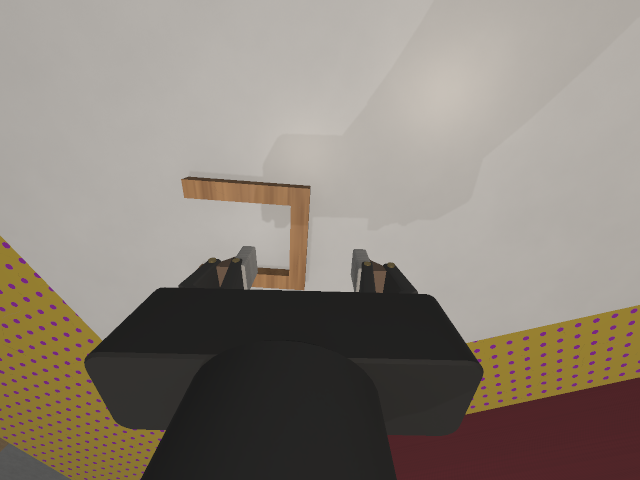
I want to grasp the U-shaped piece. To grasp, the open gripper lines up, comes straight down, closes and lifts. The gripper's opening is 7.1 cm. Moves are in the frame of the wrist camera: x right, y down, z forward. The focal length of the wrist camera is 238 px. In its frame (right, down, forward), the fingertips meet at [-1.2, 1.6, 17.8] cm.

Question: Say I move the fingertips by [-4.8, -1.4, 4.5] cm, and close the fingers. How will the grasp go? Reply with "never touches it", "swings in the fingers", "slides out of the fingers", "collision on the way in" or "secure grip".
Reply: collision on the way in

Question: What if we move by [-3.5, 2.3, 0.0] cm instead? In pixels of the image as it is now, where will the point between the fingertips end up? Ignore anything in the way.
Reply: [257, 291]

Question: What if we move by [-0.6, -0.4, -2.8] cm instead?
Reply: [292, 259]

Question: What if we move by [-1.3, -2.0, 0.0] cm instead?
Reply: [286, 234]
